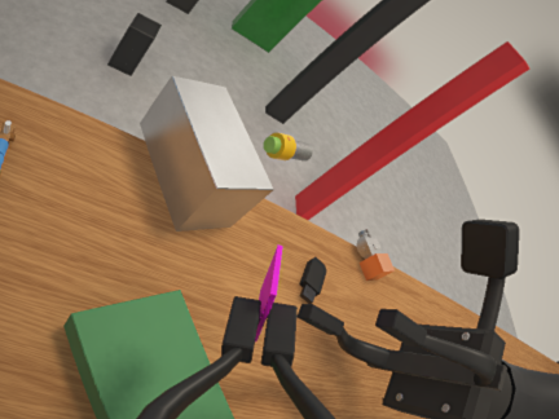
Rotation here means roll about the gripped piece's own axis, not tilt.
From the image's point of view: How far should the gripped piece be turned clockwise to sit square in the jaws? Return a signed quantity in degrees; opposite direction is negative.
-10
